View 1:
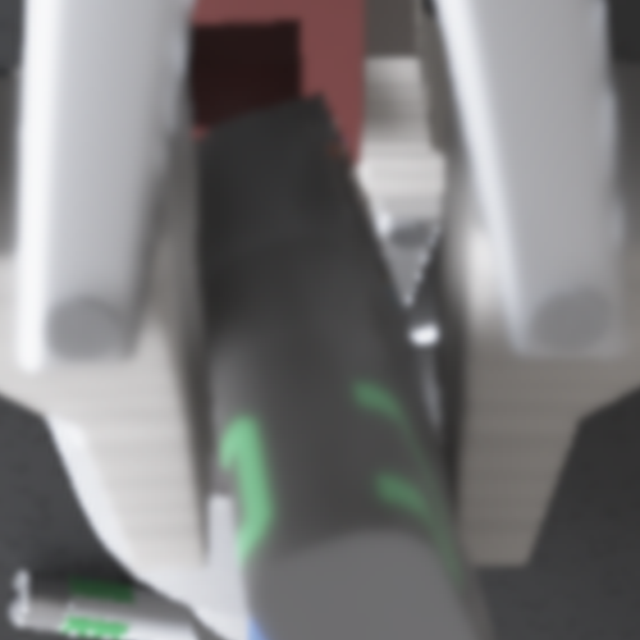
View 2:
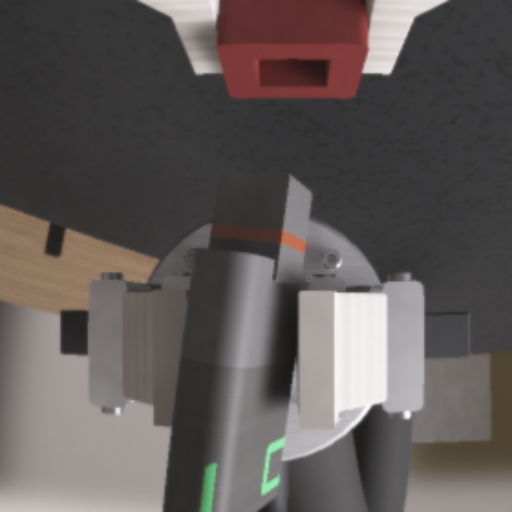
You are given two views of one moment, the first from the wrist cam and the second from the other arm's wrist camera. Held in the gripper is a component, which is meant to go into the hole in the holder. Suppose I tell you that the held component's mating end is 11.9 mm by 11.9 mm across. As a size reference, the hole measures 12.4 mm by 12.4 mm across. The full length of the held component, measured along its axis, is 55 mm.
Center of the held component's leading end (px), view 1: (279, 165)
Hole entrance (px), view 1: (237, 76)
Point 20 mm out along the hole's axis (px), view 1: (231, 191)
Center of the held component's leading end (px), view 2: (268, 181)
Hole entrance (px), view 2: (292, 73)
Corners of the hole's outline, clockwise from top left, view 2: (253, 59), (331, 59), (326, 87), (258, 87)
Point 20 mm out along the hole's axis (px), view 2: (292, 188)
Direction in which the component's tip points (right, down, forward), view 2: [0.13, -0.98, 0.15]
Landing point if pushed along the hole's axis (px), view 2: (269, 77)
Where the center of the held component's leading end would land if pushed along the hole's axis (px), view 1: (279, 60)
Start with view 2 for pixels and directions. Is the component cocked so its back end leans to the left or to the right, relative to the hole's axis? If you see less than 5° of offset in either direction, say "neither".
Left
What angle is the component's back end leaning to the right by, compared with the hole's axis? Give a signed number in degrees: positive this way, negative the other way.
-8
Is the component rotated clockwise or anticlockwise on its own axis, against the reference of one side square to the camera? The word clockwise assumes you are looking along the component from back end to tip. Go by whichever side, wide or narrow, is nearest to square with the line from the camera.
Anticlockwise
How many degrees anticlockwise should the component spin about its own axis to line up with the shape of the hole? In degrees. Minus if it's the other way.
-18
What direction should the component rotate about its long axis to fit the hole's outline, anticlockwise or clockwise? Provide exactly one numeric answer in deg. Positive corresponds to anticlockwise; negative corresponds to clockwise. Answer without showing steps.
-18
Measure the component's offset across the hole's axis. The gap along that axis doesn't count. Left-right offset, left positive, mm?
4.0 mm
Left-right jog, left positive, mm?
-4.0 mm
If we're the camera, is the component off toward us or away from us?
away from us
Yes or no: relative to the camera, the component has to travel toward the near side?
Yes
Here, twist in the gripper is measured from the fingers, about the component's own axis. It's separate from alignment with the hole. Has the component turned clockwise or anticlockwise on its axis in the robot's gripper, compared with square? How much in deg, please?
18° anticlockwise
